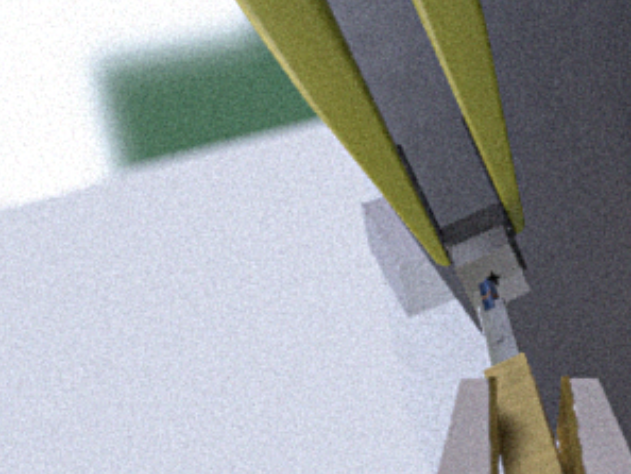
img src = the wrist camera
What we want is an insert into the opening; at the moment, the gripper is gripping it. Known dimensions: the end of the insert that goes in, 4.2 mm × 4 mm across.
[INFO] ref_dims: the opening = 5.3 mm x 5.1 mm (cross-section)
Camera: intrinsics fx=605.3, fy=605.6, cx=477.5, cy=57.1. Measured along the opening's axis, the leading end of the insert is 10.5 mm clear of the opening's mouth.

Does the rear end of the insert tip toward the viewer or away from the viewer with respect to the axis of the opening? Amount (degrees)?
toward, 5 deg
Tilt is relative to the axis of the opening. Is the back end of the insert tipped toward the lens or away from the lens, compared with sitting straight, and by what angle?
Toward the lens, 5°
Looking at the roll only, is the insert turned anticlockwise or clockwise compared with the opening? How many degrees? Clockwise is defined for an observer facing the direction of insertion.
Unclear from this view: probably between 29 deg clockwise and 8 deg anticlockwise. I'd look again from closer, or from another side.
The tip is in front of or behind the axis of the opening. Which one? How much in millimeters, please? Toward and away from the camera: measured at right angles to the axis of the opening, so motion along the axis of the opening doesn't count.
in front, 5.8 mm
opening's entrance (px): (492, 279)
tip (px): (486, 284)
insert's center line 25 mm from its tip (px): (500, 339)
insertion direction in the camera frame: [-0.13, -0.19, 0.97]
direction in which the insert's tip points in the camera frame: [-0.11, -0.11, 0.99]
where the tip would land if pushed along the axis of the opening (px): (481, 263)
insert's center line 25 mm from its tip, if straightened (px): (502, 347)
